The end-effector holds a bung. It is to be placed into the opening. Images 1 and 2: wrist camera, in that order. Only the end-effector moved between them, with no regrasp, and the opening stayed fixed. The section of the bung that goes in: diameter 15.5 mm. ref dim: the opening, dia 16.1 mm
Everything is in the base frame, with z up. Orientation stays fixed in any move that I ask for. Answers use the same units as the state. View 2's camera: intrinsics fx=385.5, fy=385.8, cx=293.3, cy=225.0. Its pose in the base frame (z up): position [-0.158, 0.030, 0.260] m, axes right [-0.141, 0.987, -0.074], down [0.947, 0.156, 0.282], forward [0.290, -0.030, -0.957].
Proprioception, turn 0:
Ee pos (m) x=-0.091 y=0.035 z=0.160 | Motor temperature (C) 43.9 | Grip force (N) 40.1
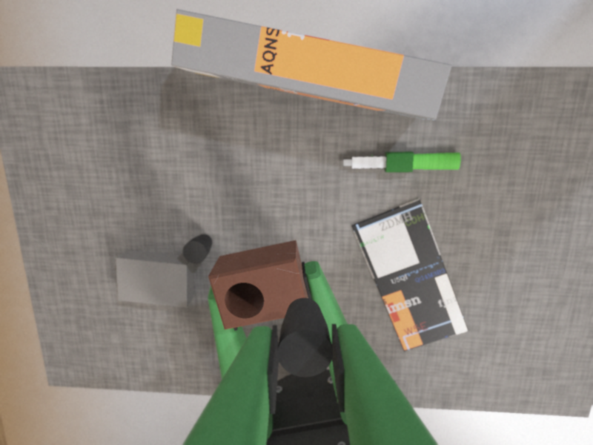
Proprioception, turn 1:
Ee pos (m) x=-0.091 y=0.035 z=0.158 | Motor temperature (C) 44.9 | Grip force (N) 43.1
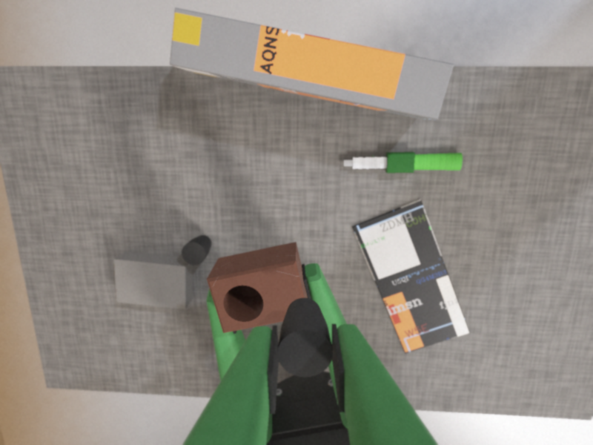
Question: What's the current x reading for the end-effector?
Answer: -0.091 m
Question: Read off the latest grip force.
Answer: 43.1 N
